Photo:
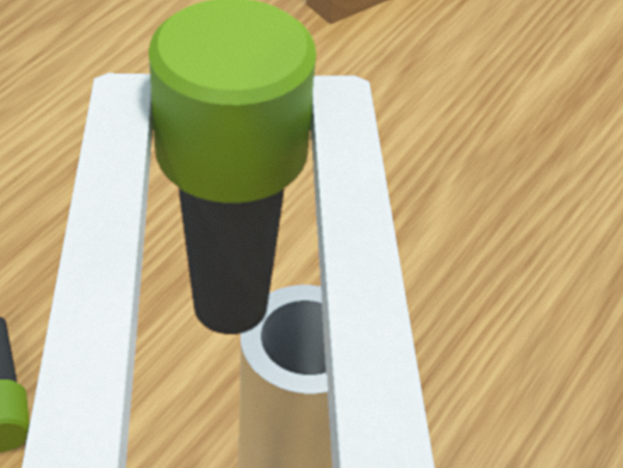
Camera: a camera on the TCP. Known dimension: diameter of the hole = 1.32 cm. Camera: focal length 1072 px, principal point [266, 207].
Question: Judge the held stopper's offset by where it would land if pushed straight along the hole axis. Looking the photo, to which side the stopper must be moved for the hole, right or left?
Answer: Right

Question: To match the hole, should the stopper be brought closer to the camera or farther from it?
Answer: Farther
